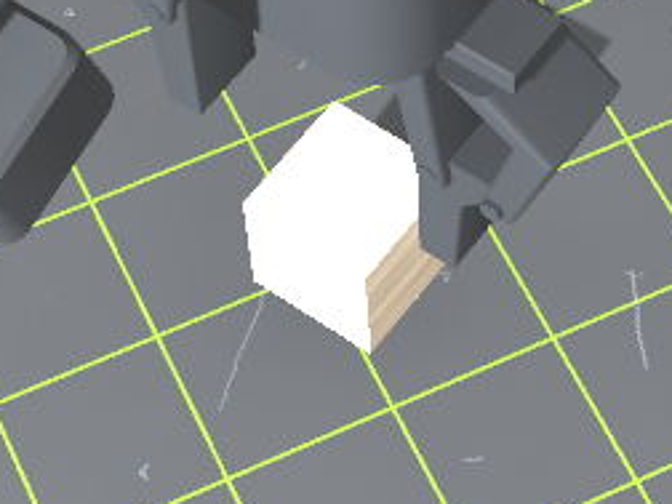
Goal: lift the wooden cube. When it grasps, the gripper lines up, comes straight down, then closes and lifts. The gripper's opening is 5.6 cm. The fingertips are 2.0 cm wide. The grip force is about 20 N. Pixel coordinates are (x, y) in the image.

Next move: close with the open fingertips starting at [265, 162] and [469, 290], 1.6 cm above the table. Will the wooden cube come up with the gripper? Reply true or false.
true
